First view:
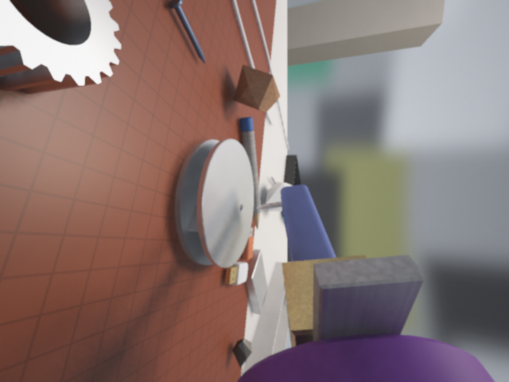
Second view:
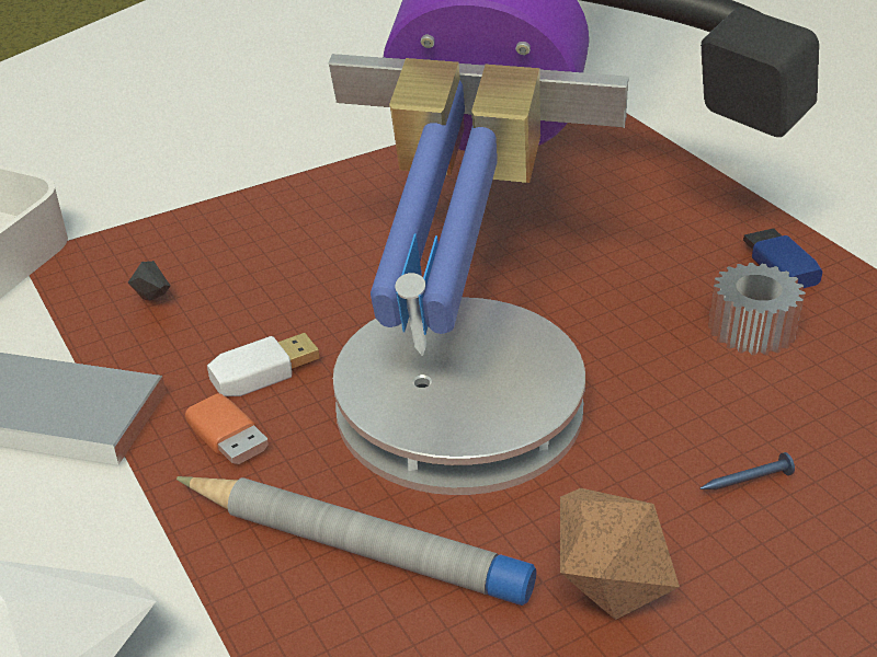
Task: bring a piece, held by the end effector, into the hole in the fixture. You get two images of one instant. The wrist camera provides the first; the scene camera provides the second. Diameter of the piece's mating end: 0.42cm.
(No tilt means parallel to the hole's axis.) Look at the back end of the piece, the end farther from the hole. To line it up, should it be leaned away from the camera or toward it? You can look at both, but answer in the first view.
Toward it
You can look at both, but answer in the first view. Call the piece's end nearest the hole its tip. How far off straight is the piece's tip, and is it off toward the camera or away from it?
14°, toward the camera
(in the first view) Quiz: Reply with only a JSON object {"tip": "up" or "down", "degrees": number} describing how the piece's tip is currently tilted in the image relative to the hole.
{"tip": "down", "degrees": 12}
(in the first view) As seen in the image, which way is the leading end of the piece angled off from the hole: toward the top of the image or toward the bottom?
bottom
